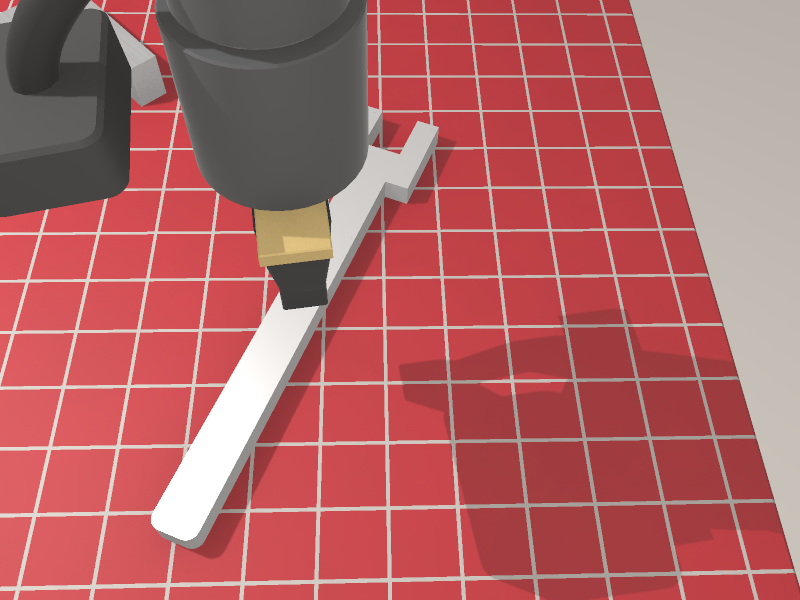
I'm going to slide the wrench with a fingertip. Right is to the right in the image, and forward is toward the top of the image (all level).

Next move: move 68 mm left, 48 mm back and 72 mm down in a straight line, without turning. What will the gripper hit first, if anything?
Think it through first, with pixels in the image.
Path of the gripper's tip: (303, 289) to (168, 450)
Height above the table: 65 mm to -7 mm
After 80 mm, a finger hits the wrench at (213, 407).
Answer: The wrench
